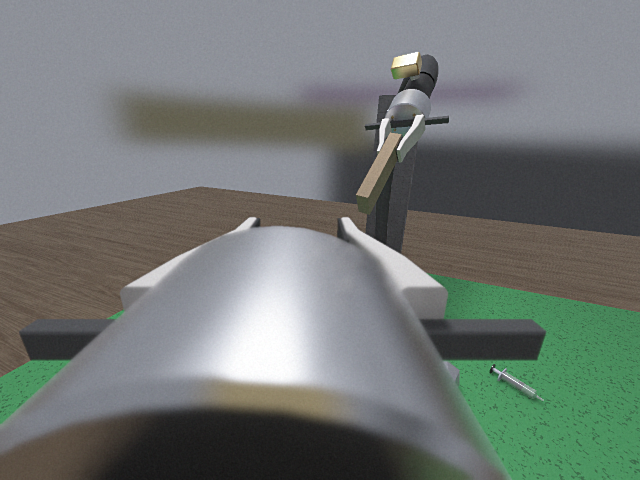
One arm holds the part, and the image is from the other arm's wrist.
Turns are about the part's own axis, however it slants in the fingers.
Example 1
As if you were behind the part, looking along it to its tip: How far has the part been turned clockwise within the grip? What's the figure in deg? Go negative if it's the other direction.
-11
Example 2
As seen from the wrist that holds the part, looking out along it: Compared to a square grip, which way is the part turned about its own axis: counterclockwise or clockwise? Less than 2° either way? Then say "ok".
counterclockwise
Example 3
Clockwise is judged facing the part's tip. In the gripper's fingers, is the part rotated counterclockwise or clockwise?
clockwise
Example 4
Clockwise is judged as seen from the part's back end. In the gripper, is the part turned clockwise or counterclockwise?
counterclockwise
